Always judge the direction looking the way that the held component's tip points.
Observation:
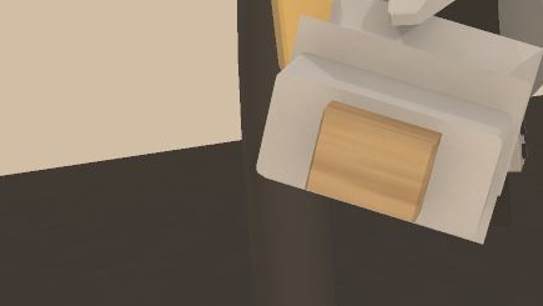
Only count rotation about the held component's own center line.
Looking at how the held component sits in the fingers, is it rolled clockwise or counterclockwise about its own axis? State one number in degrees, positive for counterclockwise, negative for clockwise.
19
